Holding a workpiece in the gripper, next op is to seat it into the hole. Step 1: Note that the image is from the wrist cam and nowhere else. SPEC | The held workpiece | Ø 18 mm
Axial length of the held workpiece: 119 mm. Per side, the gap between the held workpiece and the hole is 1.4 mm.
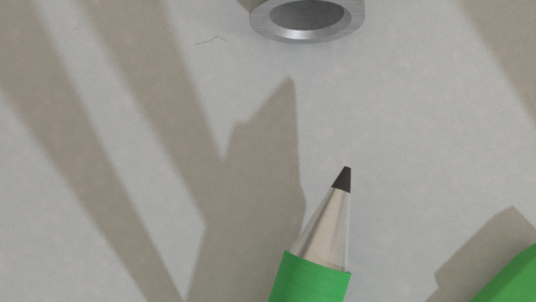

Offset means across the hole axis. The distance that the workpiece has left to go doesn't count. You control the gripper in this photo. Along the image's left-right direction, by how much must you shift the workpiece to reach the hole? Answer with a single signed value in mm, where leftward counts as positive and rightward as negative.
+10.1 mm
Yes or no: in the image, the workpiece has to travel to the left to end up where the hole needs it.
Yes
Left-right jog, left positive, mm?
10.1 mm
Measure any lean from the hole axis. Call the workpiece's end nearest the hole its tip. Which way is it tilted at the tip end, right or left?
right
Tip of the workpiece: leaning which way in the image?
Right
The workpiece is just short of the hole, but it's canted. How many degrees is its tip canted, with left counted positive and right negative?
-19°
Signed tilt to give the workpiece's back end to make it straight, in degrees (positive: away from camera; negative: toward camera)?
-2°
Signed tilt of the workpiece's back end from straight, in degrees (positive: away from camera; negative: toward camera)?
+2°
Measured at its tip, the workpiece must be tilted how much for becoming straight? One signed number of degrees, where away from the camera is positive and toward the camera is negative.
+2°
